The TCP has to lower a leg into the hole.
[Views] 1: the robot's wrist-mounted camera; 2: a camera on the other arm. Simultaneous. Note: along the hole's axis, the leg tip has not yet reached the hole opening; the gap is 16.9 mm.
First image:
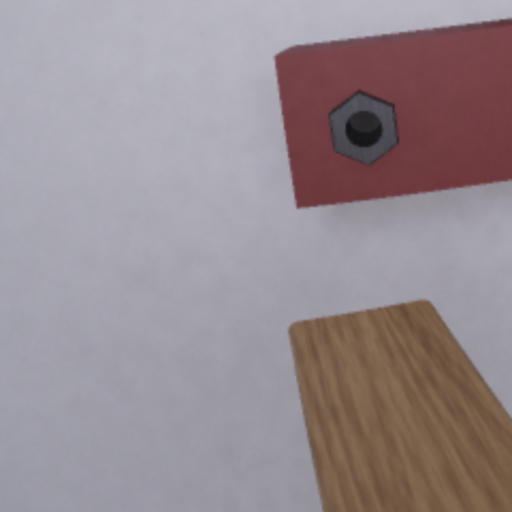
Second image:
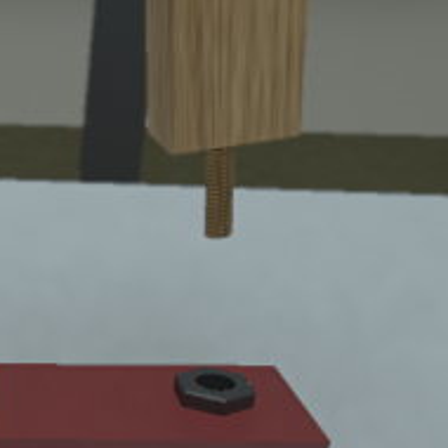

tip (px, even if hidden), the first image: [354, 333]
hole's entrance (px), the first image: [363, 129]
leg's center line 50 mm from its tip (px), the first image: [404, 458]
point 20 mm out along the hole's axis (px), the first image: [362, 145]
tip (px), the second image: [218, 235]
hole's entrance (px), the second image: [215, 382]
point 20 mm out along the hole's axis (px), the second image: [234, 278]
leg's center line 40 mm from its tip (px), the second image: [221, 26]
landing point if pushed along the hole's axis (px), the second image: [205, 311]
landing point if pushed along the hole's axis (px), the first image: [356, 304]
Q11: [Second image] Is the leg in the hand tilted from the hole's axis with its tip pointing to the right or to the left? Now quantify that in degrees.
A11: right, 8°
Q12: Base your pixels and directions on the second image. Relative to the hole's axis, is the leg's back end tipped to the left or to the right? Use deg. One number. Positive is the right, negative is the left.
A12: -8
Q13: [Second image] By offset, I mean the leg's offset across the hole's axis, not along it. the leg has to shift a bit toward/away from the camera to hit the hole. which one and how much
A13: toward, 37 mm
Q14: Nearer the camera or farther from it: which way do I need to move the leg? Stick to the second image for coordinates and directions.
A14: Nearer the camera.
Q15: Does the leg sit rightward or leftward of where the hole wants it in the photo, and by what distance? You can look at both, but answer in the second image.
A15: Leftward, 4 mm
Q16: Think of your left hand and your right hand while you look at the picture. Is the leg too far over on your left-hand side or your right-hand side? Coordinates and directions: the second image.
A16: It's too far over on the left-hand side.
